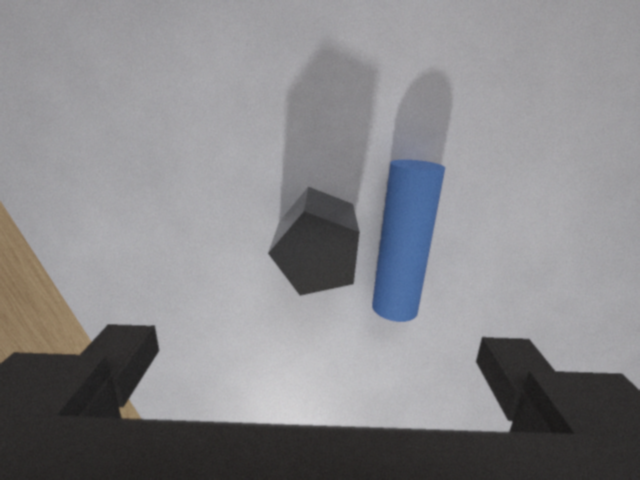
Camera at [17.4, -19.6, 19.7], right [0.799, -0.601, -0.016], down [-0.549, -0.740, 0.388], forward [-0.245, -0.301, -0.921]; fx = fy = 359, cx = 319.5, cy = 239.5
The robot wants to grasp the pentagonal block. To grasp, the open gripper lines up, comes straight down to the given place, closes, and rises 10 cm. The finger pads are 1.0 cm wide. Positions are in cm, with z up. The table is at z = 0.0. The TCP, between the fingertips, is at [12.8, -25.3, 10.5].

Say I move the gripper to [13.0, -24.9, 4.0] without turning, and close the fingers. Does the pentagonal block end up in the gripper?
Yes

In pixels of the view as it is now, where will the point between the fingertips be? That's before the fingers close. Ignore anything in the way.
[319, 246]

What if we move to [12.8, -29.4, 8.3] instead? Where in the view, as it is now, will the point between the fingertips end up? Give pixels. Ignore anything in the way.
[378, 373]

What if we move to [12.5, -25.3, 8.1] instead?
[313, 304]
